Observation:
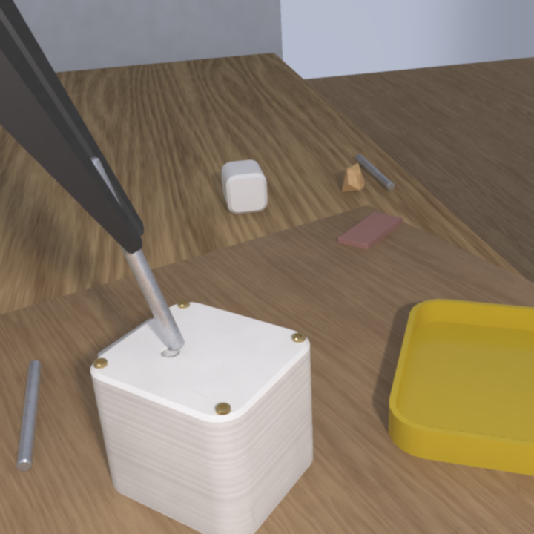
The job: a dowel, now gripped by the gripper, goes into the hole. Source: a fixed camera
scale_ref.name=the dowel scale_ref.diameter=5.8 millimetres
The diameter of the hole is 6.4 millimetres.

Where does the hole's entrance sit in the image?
[170, 351]
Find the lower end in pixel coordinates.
[177, 346]
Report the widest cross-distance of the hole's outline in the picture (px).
18 px
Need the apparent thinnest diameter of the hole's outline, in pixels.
10 px
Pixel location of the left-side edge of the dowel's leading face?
[171, 348]
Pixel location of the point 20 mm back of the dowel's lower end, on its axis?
[154, 298]
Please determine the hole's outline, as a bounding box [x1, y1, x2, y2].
[161, 346, 179, 356]
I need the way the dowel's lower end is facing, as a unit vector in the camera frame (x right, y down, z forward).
[0.33, 0.85, 0.42]
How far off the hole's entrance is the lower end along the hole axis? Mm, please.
2 mm
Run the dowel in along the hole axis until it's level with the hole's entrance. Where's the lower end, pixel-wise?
[178, 350]
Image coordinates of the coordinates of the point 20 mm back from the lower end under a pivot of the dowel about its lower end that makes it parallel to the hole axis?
[171, 295]
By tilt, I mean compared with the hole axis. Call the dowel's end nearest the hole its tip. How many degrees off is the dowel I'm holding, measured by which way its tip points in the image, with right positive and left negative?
16.0°
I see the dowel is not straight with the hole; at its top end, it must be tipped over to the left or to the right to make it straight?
It must be tipped to the right.
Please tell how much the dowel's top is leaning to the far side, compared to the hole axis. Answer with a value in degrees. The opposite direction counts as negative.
3.8
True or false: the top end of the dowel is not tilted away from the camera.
False
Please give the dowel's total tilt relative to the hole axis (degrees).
16.4°
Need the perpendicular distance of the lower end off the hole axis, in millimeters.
3 mm
